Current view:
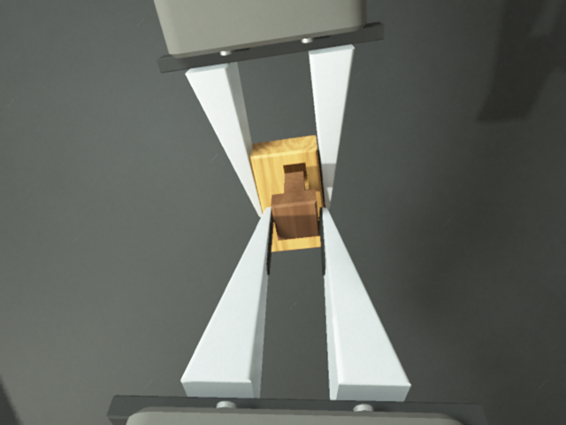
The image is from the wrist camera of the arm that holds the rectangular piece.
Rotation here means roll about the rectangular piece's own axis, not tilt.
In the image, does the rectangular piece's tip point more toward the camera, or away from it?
away
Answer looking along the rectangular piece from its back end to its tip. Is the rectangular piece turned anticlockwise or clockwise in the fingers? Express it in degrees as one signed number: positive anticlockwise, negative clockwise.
7.8
